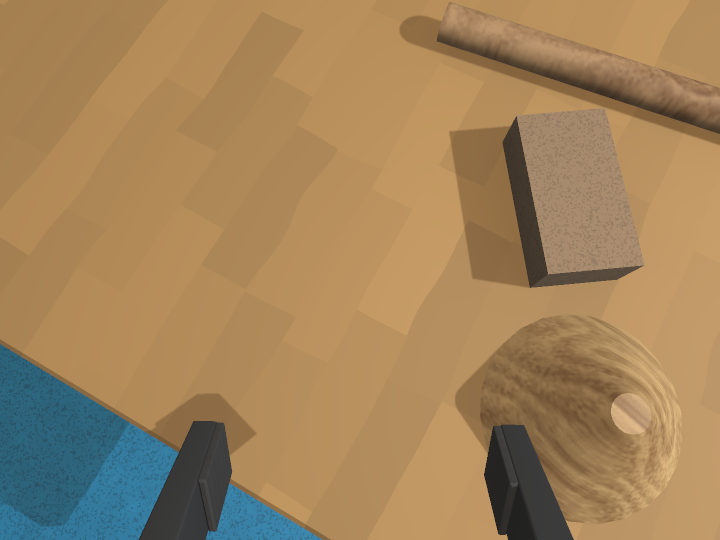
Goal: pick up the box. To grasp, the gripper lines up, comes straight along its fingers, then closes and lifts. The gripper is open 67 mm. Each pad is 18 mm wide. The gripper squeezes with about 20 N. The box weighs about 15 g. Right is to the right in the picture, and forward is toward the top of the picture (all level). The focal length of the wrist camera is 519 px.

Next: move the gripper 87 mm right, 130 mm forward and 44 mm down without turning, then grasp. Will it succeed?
No

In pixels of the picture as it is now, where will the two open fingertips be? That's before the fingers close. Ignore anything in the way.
(490, 104) and (655, 105)
